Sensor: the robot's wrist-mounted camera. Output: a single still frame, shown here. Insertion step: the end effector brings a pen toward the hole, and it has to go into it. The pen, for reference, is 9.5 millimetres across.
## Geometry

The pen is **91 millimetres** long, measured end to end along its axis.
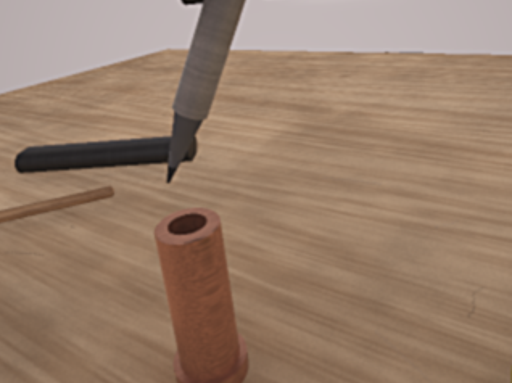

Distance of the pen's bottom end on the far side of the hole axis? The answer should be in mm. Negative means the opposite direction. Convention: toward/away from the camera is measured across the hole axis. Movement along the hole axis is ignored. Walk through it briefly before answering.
Leading end at x=167, y=182, hole at x=187, y=223
Gap along the axis ≈ 11.7 mm
Pushed straight in, it lands at x=175, y=220
Its miss has a component of 6.0 px farther from the camera
Scale that way ≈ 1.82 px/mm
Offset = 6.0 / 1.82 = 3.3 mm
Answer: 3.3
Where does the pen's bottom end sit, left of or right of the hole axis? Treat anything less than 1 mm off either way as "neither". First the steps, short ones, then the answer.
Leading end at x=167, y=182, hole at x=187, y=223
Gap along the axis ≈ 11.7 mm
Pushed straight in, it lands at x=175, y=220
Its miss has a component of 11.6 px left
Scale that way ≈ 3.78 px/mm
Offset = 11.6 / 3.78 = 3.1 mm
Answer: Left
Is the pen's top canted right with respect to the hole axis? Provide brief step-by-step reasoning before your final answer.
Leading end at x=167, y=182
30 mm back along its center line: x=199, y=80
If it were straight, that would be at x=148, y=74
The difference has a component of 49.6 px right
At about 4.08 px/mm, that's 49.6 / 4.08 = 12.2 mm
Its top leans asin(12.2 / 30) = 24° that way, so its leading end points left
Answer: Yes
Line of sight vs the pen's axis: 61 degrees
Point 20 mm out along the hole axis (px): x=175, y=156
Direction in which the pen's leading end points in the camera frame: [-0.33, 0.90, 0.27]
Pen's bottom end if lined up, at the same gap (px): x=180, y=185
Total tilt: 25 degrees
